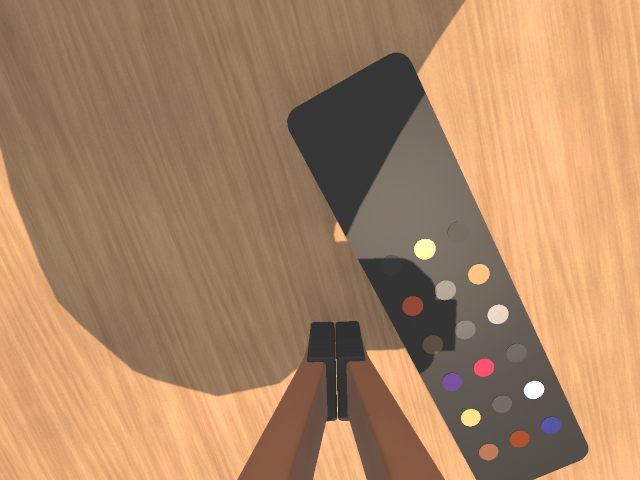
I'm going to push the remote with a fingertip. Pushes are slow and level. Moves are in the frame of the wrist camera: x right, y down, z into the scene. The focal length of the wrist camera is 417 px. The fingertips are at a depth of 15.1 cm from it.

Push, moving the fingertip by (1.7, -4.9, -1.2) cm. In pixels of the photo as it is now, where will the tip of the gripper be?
(387, 211)

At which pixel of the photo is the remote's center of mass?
(443, 291)

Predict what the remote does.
It slides, and turns clockwise by about 20° (seen from above).
